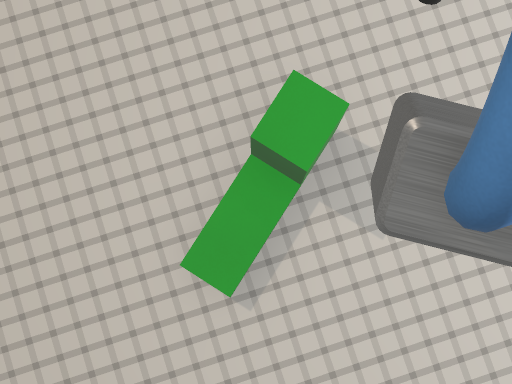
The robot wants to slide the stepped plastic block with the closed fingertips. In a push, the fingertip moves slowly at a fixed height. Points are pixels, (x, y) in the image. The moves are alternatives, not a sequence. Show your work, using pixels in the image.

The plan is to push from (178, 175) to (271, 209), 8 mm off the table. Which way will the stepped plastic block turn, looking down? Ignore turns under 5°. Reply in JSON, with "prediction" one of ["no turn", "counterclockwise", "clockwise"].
Center of mass: (278, 163)
Looking along the push, its line passes 21 mm right of the center of mass.
Pushing on the right turns it counterclockwise.
Answer: {"prediction": "counterclockwise"}

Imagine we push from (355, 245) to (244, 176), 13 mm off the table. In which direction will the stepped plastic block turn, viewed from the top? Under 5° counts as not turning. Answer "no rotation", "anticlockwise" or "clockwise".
Center of mass: (278, 163)
Looking along the push, its line passes 13 mm left of the center of mass.
Pushing on the left turns it clockwise.
Answer: clockwise

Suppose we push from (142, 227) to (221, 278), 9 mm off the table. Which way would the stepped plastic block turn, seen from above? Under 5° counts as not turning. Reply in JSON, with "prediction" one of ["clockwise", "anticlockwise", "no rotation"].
Center of mass: (278, 163)
Looking along the push, its line passes 64 mm right of the center of mass.
Pushing on the right turns it counterclockwise.
Answer: {"prediction": "anticlockwise"}

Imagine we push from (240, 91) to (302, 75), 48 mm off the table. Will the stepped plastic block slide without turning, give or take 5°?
Center of mass: (278, 163)
Looking along the push, its line passes 34 mm left of the center of mass.
Pushing on the left turns it clockwise.
Answer: No.

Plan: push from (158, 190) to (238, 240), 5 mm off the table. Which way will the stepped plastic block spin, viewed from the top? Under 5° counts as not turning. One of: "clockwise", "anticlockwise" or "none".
Center of mass: (278, 163)
Looking along the push, its line passes 43 mm right of the center of mass.
Pushing on the right turns it counterclockwise.
Answer: anticlockwise
